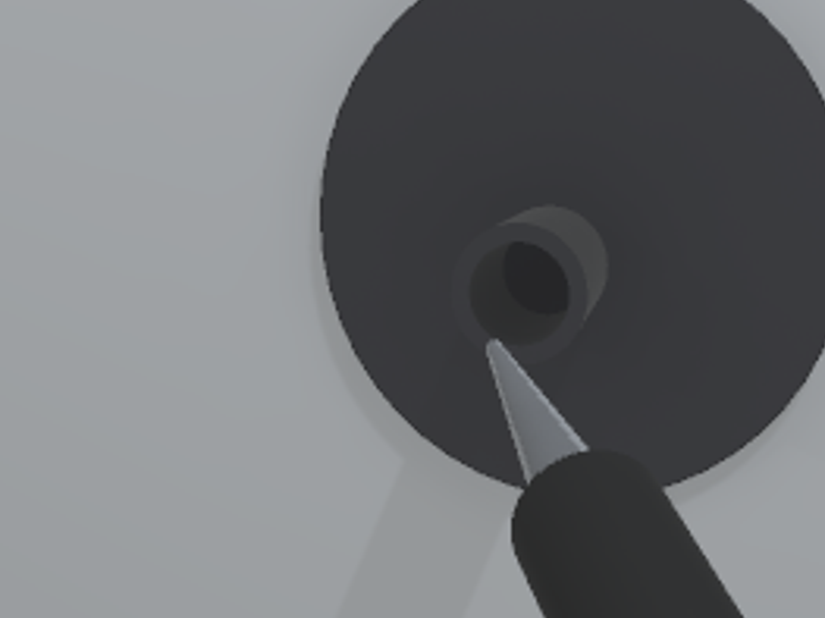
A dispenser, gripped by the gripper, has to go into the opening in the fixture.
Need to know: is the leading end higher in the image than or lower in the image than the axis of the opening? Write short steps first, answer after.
Leading end at (493, 347), opening at (519, 294)
Gap along the axis ≈ 42.6 mm
Pushed straight in, it lands at (522, 316)
Its miss has a component of 21.7 px toward the bottom of the picture
Scale that way ≈ 6.64 px/mm
Offset = 21.7 / 6.64 = 3.3 mm
So: Lower

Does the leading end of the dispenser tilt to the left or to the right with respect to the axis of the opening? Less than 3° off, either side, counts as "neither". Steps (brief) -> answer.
Leading end at (493, 347)
50 mm back along its center line: (585, 516)
If it were straight, that would be at (443, 398)
The difference has a component of 133.7 px to the right
At about 8.95 px/mm, that's 133.7 / 8.95 = 14.9 mm
Its tail end leans asin(14.9 / 50) = 17° that way, so its leading end points to the left
So: Left

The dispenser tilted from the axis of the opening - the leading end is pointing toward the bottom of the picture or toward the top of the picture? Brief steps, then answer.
Leading end at (493, 347)
50 mm back along its center line: (585, 516)
If it were straight, that would be at (443, 398)
The difference has a component of 123.4 px toward the bottom of the picture
At about 9.01 px/mm, that's 123.4 / 9.01 = 13.7 mm
Its tail end leans asin(13.7 / 50) = 16° that way, so its leading end points toward the top of the picture
So: Up
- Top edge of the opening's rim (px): (517, 242)
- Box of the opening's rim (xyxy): [469, 242, 569, 345]
